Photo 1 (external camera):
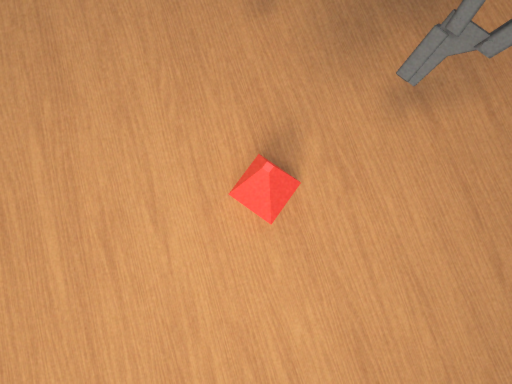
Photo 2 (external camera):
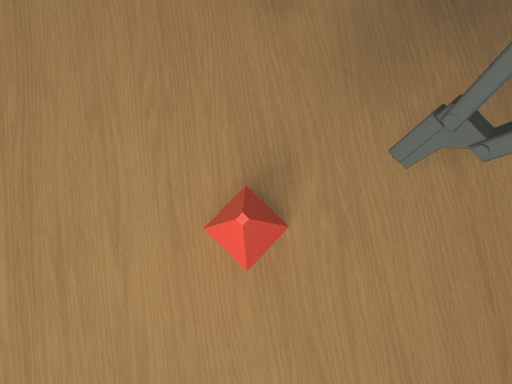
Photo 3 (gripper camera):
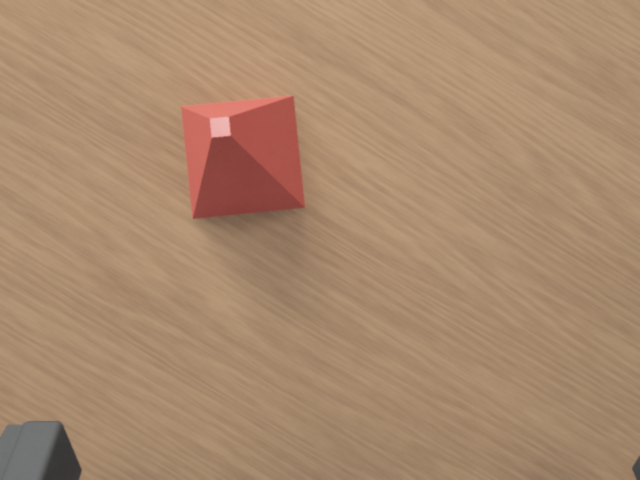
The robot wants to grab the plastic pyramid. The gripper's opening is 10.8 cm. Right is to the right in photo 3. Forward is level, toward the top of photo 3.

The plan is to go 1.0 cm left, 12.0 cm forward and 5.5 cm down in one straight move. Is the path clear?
Yes
